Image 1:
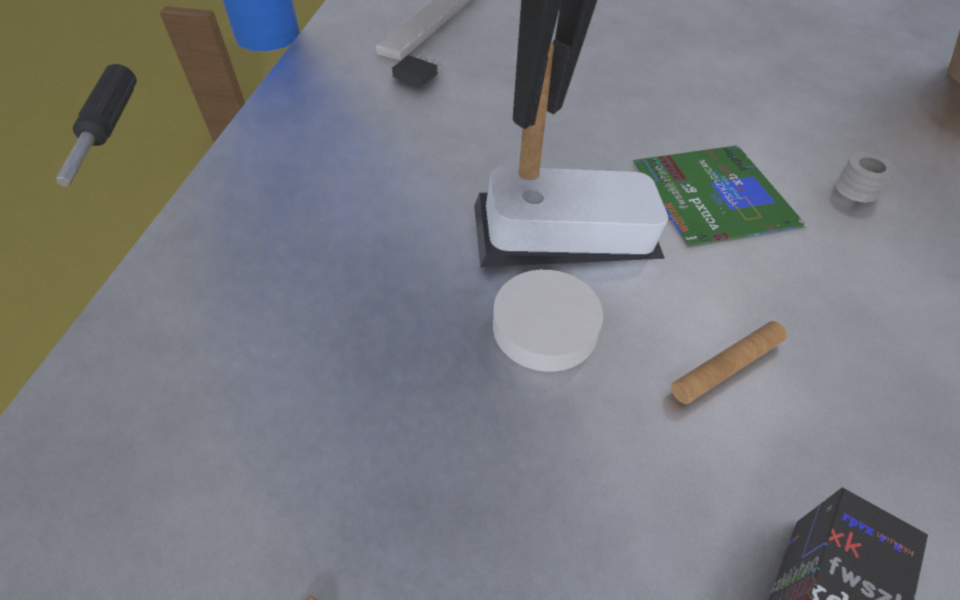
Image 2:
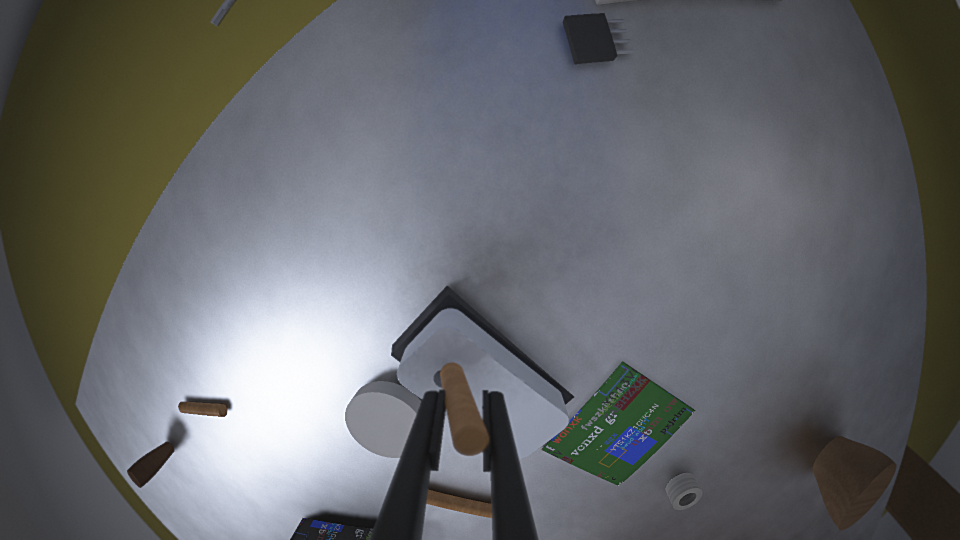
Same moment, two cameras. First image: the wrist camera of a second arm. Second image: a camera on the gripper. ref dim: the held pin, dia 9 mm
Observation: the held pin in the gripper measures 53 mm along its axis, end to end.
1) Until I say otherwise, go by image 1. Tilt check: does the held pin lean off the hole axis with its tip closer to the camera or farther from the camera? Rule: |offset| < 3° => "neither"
closer
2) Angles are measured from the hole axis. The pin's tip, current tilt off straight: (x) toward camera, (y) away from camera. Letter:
x
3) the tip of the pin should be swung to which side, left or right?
left
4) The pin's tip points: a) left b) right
b
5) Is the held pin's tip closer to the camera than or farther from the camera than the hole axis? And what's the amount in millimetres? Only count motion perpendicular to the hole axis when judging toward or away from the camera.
farther, 6 mm
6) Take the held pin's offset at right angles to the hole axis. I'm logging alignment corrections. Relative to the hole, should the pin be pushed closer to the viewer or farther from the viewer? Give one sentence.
It should be pushed closer to the viewer.
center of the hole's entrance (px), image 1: (532, 196)
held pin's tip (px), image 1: (528, 176)
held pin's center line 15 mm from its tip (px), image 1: (532, 141)
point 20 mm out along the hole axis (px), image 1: (541, 158)
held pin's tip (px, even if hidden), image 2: (451, 373)
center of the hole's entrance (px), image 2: (444, 379)
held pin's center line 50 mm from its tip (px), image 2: (469, 436)
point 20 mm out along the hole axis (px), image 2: (440, 409)
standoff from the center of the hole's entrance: 5 mm
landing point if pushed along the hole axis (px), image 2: (452, 365)
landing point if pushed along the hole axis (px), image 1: (526, 186)
